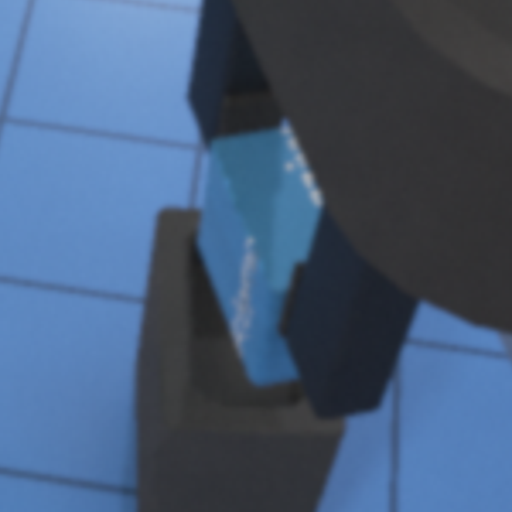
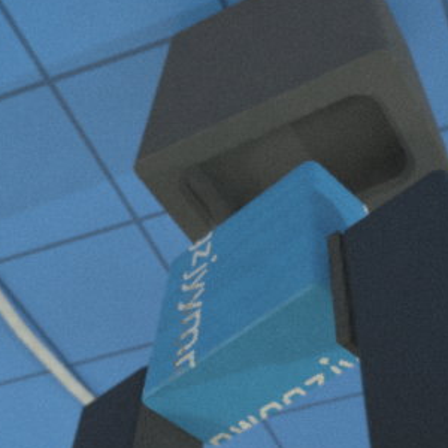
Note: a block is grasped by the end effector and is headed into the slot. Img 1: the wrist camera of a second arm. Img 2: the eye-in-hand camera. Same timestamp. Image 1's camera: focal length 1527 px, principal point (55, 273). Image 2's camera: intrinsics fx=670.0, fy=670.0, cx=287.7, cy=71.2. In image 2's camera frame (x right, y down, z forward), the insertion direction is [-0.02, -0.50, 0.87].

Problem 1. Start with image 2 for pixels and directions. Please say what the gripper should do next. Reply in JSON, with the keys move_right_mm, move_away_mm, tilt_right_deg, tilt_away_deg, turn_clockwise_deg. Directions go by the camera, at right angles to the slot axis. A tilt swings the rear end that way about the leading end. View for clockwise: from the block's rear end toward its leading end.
{"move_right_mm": 4.4, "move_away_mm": -3.2, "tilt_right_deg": 1, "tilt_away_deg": 2, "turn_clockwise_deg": 15}
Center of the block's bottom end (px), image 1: (263, 303)
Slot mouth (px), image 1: (247, 313)
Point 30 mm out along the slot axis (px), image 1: (277, 182)
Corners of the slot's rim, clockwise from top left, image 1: (189, 230), (293, 234), (310, 403), (196, 398)
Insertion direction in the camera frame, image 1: [-0.04, 0.62, 0.78]
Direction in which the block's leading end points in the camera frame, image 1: [-0.01, 0.62, 0.78]
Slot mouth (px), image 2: (296, 175)
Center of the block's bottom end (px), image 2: (266, 238)
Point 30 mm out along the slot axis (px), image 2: (303, 345)
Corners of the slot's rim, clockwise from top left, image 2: (175, 177), (370, 90), (416, 173), (232, 249)
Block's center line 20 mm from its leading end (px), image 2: (261, 359)
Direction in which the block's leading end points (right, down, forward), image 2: [0.00, -0.47, 0.88]
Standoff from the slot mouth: 9.7 mm
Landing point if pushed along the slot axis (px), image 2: (267, 192)
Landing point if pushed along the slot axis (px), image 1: (254, 342)
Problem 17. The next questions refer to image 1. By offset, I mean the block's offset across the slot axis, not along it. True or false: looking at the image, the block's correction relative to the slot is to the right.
False
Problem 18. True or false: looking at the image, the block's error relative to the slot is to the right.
True
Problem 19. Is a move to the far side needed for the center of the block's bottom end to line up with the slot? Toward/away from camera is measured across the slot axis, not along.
Yes
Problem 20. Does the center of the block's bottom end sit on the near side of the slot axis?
Yes
